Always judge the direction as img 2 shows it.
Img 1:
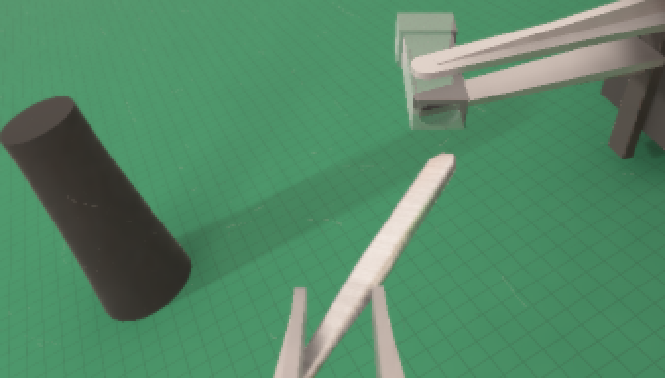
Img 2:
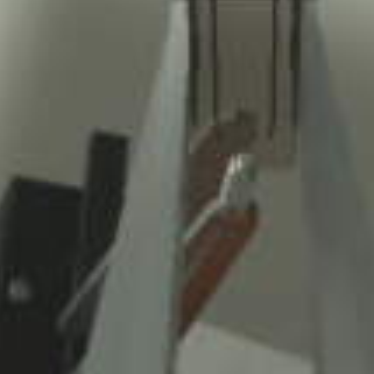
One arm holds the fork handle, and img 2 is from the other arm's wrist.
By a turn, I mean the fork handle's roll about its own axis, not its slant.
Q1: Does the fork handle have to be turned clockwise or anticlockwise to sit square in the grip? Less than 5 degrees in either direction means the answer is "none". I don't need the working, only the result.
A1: Anticlockwise
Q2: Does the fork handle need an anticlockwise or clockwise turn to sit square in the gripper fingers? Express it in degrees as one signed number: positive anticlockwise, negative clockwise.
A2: 17
